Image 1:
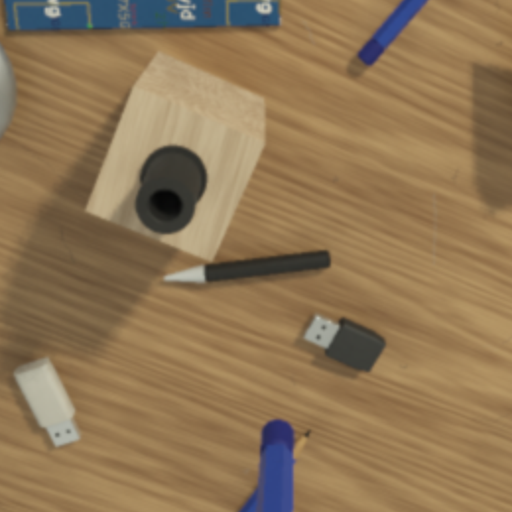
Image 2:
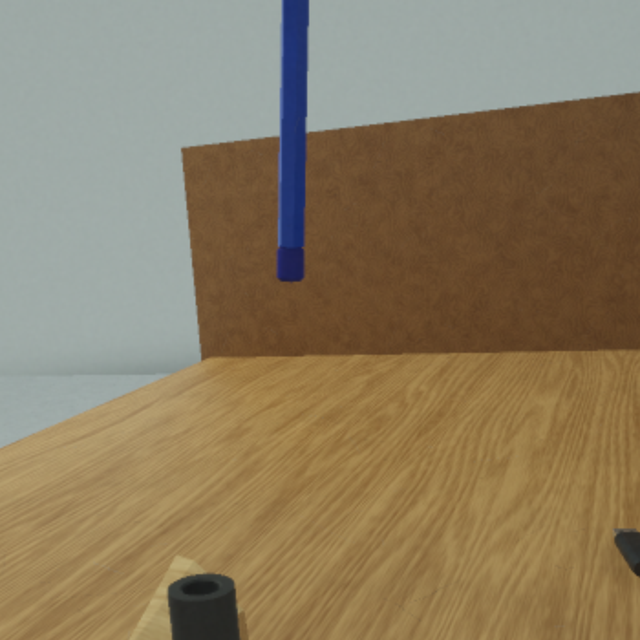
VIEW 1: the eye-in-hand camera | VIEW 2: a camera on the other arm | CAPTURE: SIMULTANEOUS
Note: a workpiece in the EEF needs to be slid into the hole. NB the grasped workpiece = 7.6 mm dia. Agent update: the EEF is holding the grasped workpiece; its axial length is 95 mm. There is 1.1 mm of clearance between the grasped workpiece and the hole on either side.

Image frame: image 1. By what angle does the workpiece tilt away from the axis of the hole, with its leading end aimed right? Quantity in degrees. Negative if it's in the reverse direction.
2
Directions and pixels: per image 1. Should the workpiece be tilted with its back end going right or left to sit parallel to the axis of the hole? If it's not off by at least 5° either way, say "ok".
ok
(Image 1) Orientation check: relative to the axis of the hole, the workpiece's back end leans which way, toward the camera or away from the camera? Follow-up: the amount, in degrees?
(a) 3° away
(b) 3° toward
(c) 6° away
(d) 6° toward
c
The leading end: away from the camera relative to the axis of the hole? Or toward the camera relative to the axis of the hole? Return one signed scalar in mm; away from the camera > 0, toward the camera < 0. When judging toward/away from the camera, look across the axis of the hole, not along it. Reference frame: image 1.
27
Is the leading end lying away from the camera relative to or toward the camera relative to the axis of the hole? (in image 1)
Away
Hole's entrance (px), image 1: (165, 206)
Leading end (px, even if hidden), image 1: (277, 430)
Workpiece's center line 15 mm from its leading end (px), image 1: (276, 472)
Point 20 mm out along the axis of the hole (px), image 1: (158, 228)
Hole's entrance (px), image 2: (201, 586)
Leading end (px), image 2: (290, 280)
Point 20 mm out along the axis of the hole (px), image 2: (193, 513)
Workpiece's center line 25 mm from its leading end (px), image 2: (291, 188)
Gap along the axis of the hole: 74 mm
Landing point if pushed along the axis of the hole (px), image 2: (310, 534)
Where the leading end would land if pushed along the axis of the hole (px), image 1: (273, 301)
